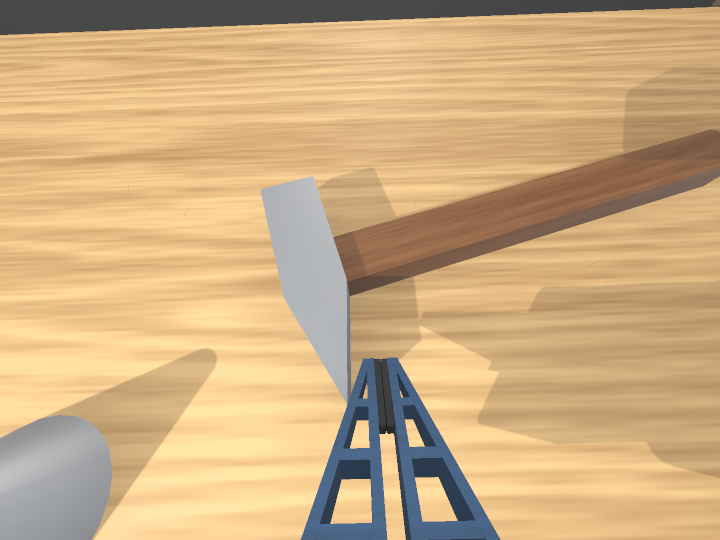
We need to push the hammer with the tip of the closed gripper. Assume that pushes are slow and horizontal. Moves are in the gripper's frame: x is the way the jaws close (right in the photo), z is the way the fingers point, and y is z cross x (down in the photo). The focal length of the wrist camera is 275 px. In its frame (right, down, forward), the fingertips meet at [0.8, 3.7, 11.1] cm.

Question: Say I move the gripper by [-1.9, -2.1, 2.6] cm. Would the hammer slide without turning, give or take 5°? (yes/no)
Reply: no

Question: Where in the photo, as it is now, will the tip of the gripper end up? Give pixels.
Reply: [335, 286]

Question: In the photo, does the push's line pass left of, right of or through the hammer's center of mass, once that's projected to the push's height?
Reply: Left of it
